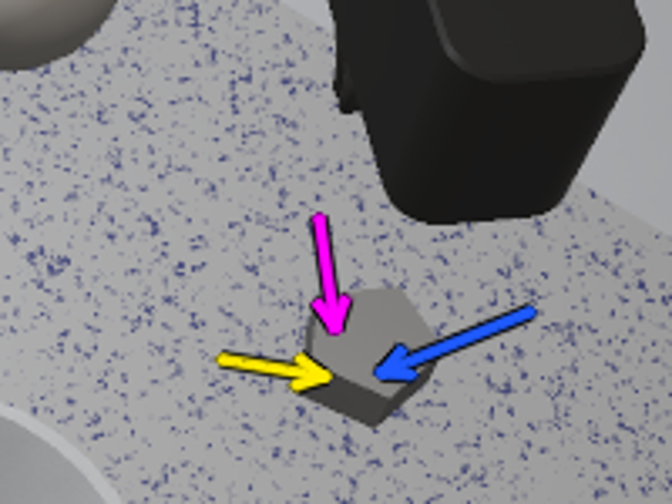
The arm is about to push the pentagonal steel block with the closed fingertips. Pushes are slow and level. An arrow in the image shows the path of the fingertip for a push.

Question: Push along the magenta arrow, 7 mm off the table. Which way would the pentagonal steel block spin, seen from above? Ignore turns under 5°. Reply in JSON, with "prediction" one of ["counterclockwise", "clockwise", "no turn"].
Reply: {"prediction": "counterclockwise"}
